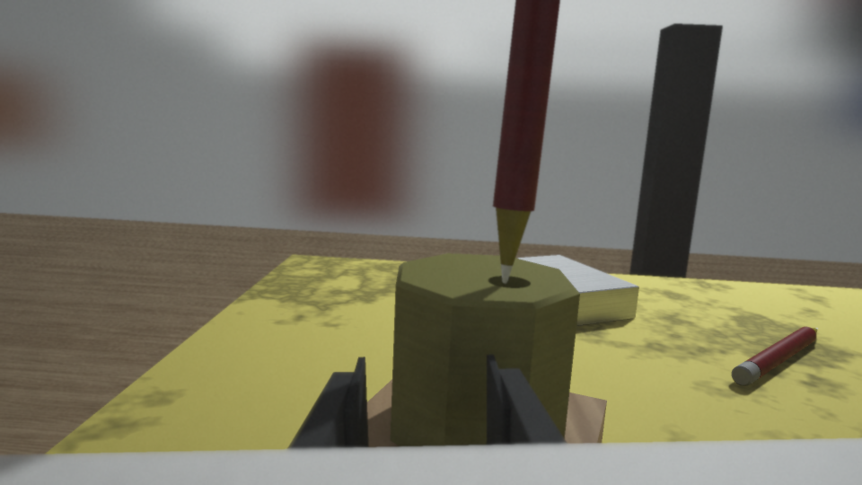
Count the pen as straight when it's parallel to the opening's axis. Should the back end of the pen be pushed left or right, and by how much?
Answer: Left, 2°

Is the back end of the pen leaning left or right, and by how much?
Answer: Right, 2°

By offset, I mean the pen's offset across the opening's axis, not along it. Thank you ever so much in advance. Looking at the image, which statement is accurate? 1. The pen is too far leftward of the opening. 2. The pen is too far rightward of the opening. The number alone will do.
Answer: 1

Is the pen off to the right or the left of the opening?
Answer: It's off to the left.

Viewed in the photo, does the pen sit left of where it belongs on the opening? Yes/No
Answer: Yes

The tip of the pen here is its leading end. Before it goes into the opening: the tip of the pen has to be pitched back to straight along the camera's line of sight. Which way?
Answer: Away from the lens

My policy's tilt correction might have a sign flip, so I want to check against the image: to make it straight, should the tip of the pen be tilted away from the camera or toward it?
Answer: The tip should be tilted away from the camera.

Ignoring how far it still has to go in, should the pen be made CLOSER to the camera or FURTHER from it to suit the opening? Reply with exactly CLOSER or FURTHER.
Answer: FURTHER

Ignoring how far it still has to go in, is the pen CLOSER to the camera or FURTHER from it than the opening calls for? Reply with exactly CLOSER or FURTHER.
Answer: CLOSER
